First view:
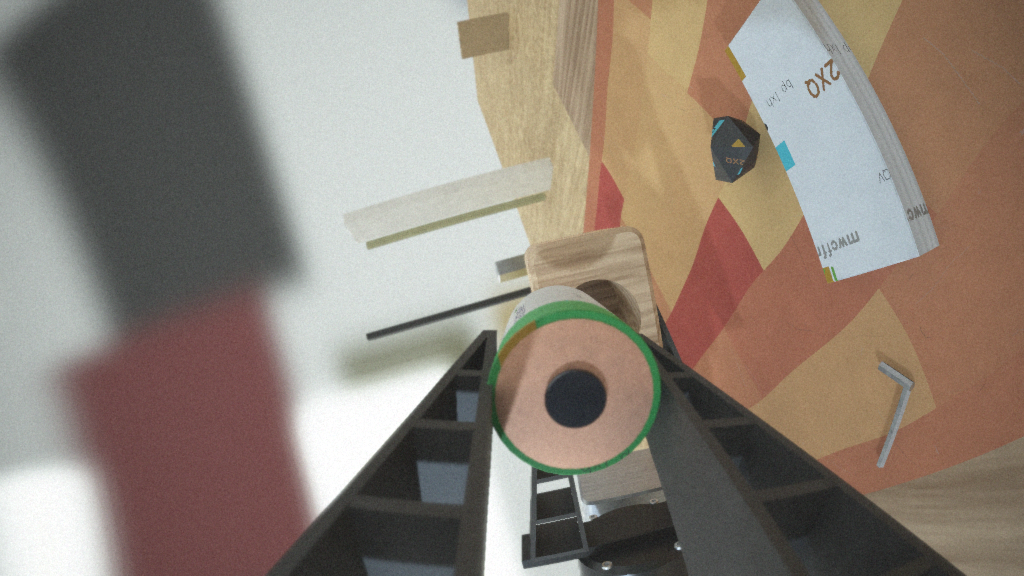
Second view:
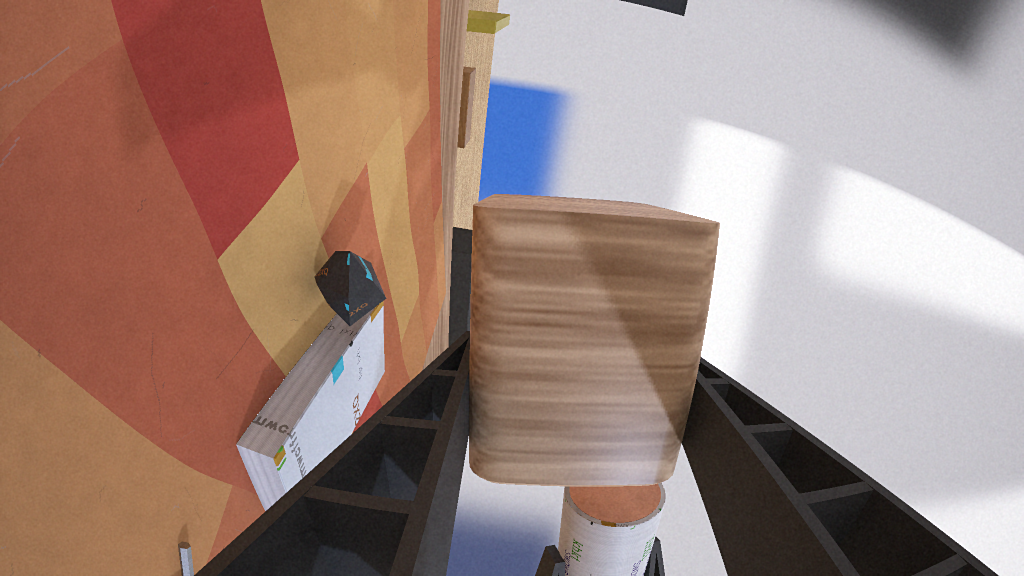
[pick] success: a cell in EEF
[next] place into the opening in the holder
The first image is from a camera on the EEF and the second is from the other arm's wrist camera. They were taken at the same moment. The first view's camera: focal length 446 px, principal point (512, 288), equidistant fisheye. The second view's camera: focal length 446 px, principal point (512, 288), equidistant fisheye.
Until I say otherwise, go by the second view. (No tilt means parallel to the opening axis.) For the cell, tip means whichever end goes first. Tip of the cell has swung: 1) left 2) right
1
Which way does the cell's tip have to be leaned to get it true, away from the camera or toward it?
Away
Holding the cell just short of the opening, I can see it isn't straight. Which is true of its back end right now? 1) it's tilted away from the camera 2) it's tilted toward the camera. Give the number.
1
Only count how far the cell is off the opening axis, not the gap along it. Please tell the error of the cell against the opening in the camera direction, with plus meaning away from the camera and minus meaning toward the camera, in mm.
+9.0 mm
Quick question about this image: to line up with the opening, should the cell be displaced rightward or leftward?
It should be displaced leftward.
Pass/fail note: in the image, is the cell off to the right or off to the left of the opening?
Off to the right
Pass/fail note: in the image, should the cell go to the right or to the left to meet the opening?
To the left
